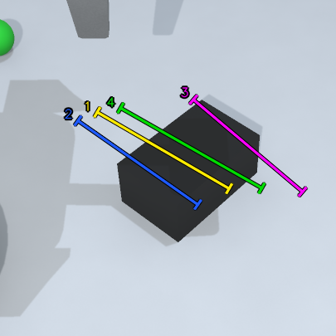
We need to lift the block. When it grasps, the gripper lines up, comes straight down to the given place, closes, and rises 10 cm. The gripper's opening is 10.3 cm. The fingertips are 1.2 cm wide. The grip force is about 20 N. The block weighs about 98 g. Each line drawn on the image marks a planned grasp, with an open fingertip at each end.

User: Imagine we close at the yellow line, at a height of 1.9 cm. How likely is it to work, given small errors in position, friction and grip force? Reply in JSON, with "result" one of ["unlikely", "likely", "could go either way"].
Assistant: {"result": "likely"}
